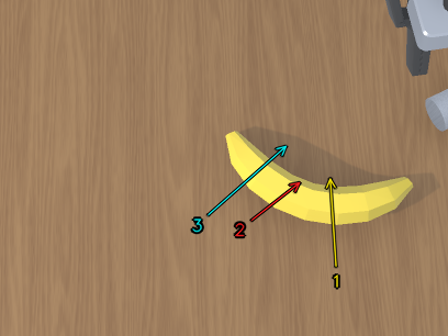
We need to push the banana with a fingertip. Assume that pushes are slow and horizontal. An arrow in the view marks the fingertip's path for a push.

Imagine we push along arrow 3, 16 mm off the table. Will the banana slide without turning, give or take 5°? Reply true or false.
false
